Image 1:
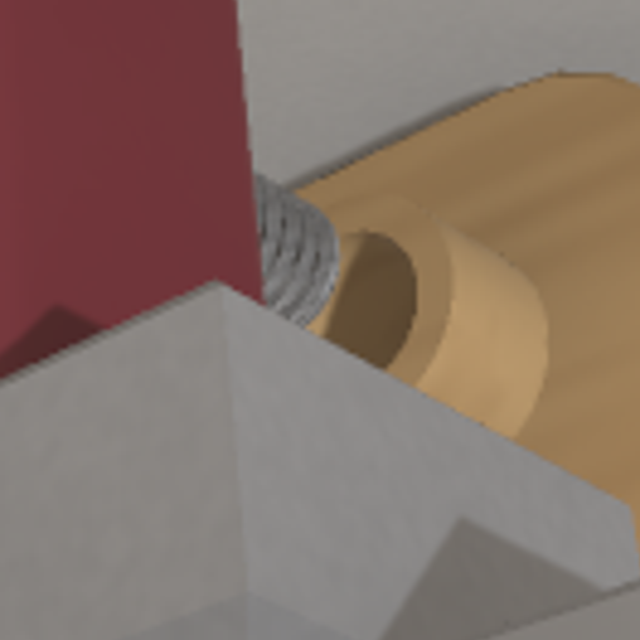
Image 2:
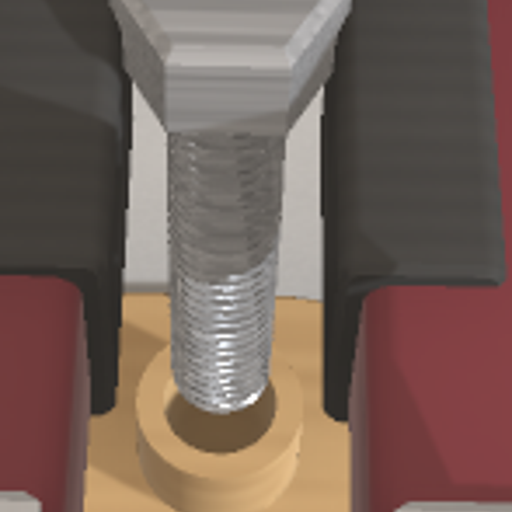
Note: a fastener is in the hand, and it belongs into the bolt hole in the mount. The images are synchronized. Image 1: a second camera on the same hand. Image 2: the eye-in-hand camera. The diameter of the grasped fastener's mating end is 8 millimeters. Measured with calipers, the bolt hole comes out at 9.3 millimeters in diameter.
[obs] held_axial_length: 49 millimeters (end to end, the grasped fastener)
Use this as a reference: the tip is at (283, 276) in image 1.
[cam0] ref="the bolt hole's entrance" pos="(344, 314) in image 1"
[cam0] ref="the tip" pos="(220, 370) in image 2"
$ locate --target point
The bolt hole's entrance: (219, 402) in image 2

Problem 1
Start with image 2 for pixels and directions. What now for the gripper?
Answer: It's lined up and straight, so guide it straight in.
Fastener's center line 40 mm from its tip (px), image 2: (228, 64)
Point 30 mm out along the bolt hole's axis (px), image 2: (224, 198)
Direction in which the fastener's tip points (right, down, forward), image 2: [-0.01, 0.57, 0.82]
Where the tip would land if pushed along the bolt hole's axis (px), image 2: (219, 400)
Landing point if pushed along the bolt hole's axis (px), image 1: (344, 310)
